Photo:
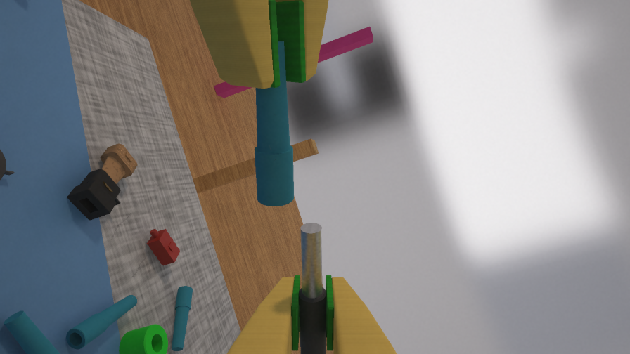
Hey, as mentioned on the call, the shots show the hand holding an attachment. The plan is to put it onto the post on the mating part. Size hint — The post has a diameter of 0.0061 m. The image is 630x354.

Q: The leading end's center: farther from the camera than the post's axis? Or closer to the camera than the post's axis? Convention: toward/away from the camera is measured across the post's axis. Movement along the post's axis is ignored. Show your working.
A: Leading end at (275, 199), post at (311, 227)
Gap along the axis ≈ 7.8 mm
Pushed straight on, it lands at (277, 223)
Its miss has a component of 6.4 px farther from the camera
Scale that way ≈ 1.7 px/mm
Offset = 6.4 / 1.7 = 3.8 mm
Final answer: farther

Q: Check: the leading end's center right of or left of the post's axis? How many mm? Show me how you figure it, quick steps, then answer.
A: Leading end at (275, 199), post at (311, 227)
Gap along the axis ≈ 7.8 mm
Pushed straight on, it lands at (277, 223)
Its miss has a component of 33.8 px left
Scale that way ≈ 3.46 px/mm
Offset = 33.8 / 3.46 = 9.8 mm
Final answer: left, 9.8 mm
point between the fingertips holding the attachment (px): (269, 82)
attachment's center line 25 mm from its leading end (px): (272, 112)
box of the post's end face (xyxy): [300, 222, 321, 233]
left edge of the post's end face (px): (300, 228)
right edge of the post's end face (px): (321, 227)
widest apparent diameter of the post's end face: 21 px
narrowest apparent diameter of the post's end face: 11 px
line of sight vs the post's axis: 60 degrees
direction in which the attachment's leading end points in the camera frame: [0.00, 0.93, 0.37]
